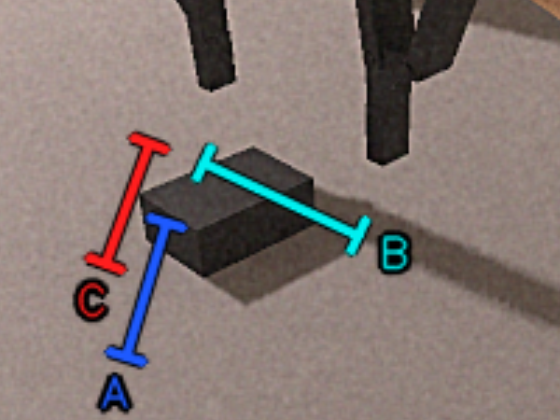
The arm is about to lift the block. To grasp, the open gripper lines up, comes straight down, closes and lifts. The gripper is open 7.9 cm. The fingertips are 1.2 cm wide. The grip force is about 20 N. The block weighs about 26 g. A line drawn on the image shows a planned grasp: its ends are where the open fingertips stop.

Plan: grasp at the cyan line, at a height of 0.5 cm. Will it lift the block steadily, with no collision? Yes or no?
Yes
